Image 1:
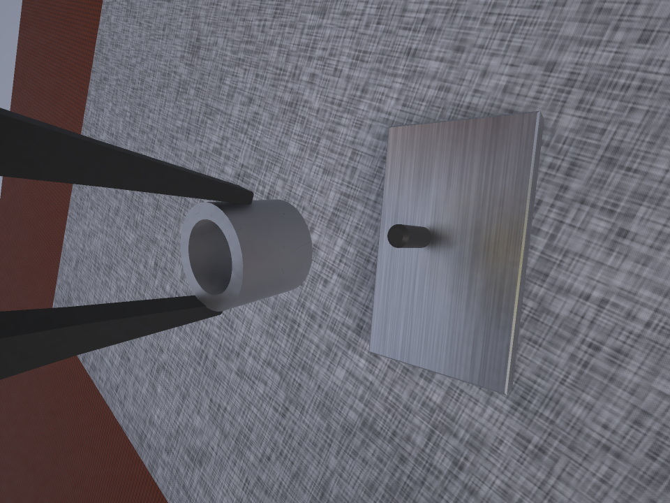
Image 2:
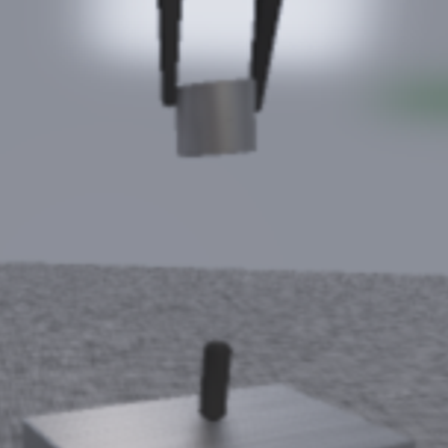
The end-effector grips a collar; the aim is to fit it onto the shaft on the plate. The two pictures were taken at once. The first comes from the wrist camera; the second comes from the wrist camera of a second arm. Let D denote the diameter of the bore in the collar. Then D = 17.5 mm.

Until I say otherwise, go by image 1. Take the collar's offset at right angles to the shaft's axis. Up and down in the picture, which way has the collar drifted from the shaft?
Down

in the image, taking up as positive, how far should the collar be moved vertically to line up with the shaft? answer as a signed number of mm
+4.3 mm

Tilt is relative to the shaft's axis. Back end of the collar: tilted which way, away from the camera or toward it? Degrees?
Away from the camera, 3°

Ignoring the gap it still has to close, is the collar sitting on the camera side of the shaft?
No

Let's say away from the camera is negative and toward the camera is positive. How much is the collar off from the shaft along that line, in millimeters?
-3.9 mm

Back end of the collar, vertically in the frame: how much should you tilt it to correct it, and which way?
8°, up

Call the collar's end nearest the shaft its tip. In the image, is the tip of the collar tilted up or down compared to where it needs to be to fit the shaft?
up
